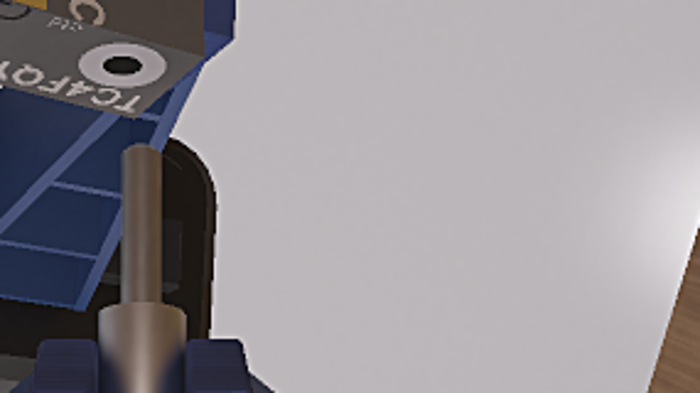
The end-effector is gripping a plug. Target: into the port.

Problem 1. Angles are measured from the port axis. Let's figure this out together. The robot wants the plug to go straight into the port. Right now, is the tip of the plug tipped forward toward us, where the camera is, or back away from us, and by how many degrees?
Forward toward us, 4 degrees.
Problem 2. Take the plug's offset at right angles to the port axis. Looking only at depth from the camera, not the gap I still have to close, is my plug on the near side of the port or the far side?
It's on the near side.
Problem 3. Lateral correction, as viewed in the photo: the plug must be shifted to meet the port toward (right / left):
Left
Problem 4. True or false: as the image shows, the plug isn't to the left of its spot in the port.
True
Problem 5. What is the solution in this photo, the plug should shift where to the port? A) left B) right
A
